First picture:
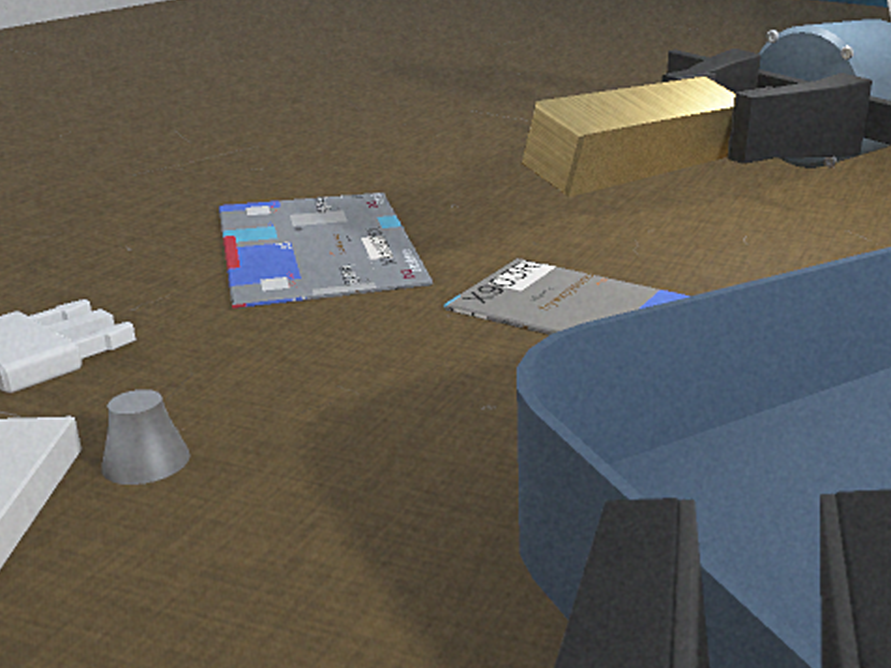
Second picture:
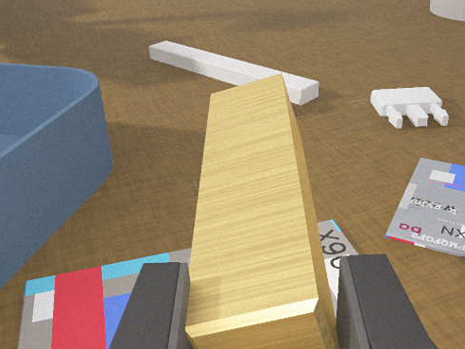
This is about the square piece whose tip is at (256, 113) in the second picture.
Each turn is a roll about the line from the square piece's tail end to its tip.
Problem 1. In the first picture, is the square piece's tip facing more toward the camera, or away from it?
Toward

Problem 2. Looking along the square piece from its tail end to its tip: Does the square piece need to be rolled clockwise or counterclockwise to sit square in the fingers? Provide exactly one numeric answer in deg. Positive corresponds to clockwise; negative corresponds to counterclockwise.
+15
